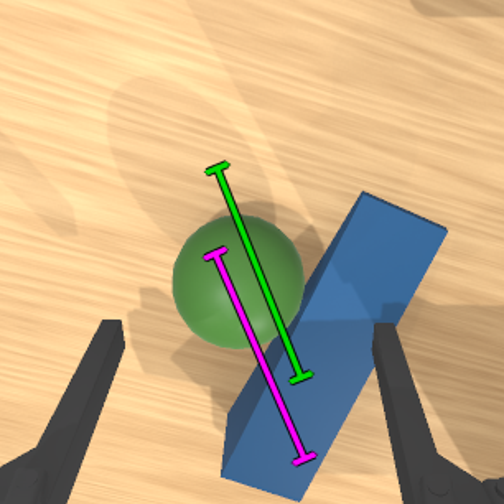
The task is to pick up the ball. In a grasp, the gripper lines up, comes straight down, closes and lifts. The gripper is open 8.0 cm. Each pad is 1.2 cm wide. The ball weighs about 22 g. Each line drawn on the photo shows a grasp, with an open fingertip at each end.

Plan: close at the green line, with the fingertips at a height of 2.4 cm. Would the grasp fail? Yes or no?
No
